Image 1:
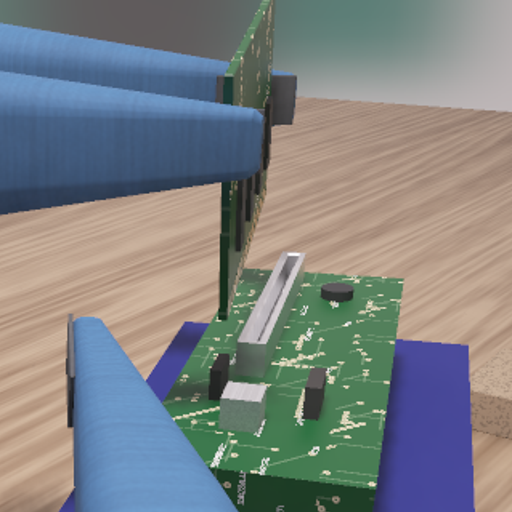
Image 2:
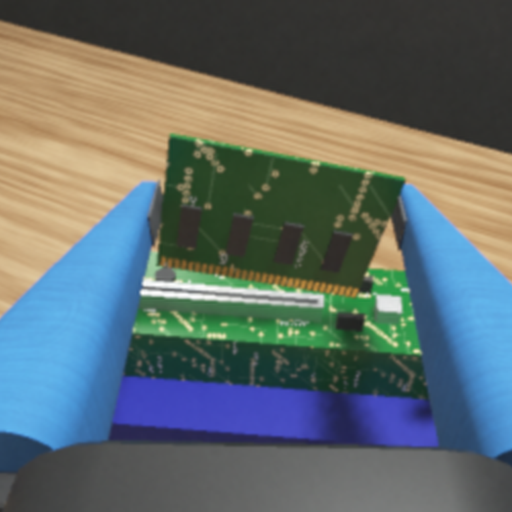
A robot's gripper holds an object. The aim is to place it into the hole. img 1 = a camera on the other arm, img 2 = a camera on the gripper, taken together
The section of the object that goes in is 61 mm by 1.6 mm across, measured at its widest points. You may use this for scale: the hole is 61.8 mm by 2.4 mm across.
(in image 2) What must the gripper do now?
Tilt the object's upper end 9° left, pivoting on its lower end. Roll it 2° clockwise, as seen from its upper end. Move the object 11 mm left and 7 mm away from the camera. Then guide it straight in.
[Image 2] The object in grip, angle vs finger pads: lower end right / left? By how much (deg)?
11° left
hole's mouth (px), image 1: [275, 292]
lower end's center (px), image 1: [244, 251]
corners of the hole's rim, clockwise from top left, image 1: [288, 254], [298, 254], [259, 340], [246, 339]
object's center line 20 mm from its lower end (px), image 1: [248, 156]
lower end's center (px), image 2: [258, 280]
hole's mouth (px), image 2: [222, 293]
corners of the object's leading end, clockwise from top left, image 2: [160, 263], [352, 294], [352, 297], [159, 266]
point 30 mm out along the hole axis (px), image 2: [221, 218]
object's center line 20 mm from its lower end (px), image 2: [271, 230]
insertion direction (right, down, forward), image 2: [-0.05, 0.74, 0.67]
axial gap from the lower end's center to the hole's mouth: 12 mm
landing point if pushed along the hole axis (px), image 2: [256, 308]
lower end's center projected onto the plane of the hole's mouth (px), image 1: [241, 306]
